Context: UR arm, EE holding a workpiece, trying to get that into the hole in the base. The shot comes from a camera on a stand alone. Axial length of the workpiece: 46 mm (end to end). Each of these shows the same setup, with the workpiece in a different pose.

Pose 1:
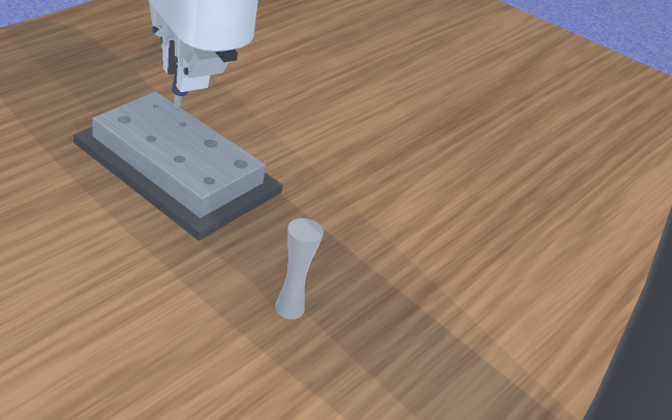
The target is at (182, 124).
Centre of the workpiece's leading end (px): (176, 107)
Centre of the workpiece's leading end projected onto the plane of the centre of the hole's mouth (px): (175, 119)
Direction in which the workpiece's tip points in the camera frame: [-0.19, 0.69, 0.70]

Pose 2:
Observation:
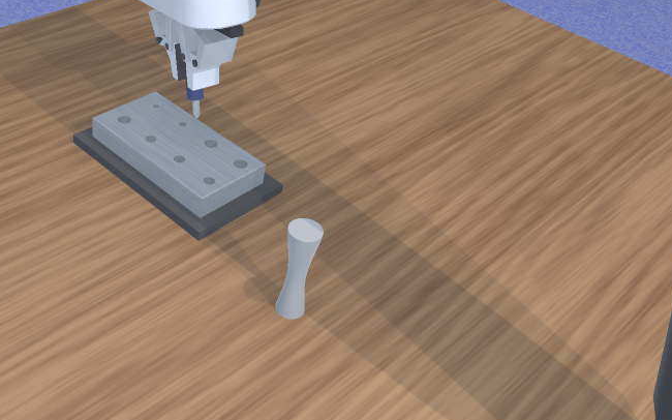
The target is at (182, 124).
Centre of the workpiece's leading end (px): (197, 117)
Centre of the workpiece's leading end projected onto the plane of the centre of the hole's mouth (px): (196, 128)
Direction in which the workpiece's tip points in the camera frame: [0.07, 0.87, 0.48]

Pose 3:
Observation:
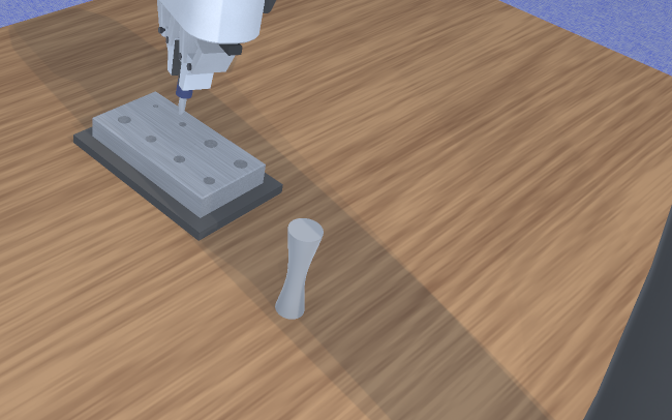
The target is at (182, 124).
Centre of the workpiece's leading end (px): (180, 114)
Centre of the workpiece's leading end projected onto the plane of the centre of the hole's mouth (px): (179, 126)
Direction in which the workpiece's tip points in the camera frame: [-0.17, 0.82, 0.55]

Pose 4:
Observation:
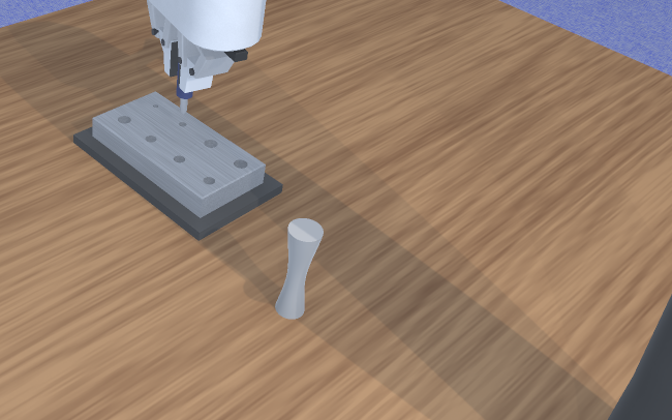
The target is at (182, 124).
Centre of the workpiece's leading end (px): (183, 113)
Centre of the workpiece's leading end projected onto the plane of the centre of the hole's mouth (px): (182, 126)
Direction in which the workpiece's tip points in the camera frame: [-0.07, 0.78, 0.62]

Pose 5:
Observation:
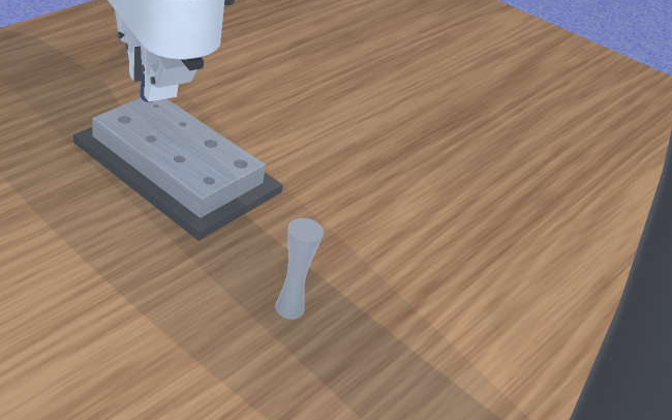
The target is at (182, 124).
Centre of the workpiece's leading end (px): (146, 109)
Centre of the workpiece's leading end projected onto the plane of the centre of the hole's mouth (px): (146, 124)
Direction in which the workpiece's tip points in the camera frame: [-0.12, 0.53, 0.84]

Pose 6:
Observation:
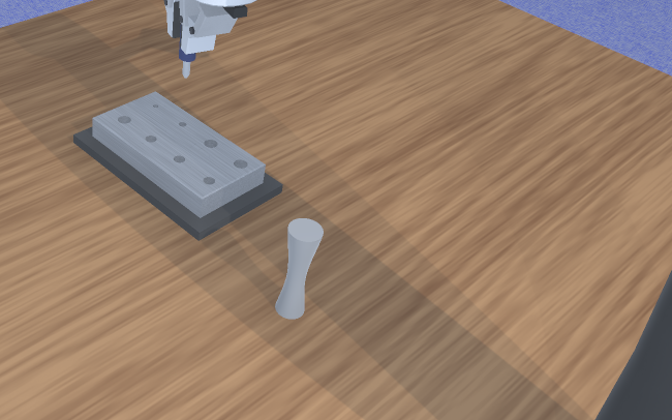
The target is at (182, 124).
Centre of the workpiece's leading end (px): (185, 77)
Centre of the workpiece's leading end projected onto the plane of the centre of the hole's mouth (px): (182, 124)
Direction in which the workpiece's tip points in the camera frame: [-0.07, 0.78, 0.62]

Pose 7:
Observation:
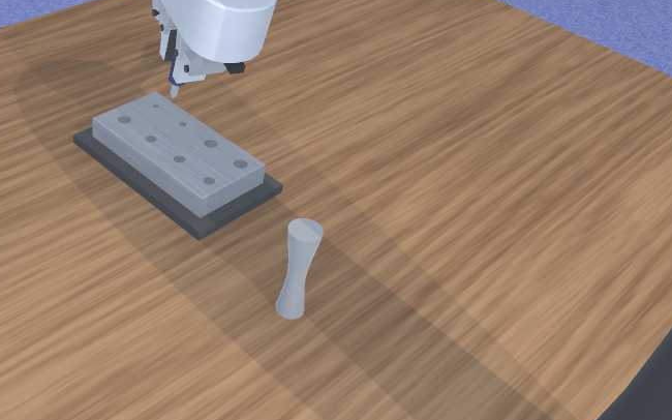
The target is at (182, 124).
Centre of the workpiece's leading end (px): (172, 97)
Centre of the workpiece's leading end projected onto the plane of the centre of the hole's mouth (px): (171, 126)
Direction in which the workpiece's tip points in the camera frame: [-0.19, 0.66, 0.73]

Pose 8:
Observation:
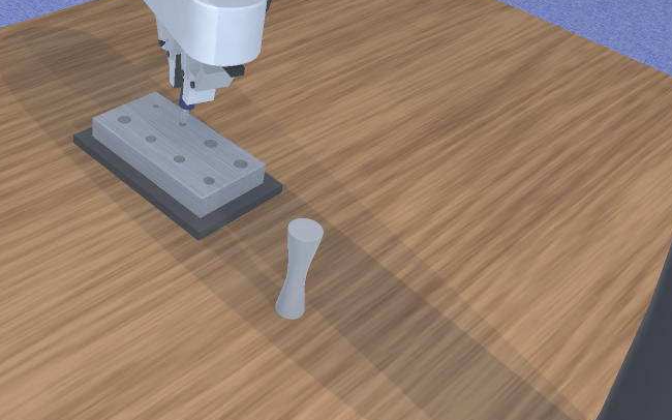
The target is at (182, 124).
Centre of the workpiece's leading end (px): (183, 122)
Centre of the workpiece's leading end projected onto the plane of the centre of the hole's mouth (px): (183, 122)
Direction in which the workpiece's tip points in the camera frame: [-0.16, 0.75, 0.64]
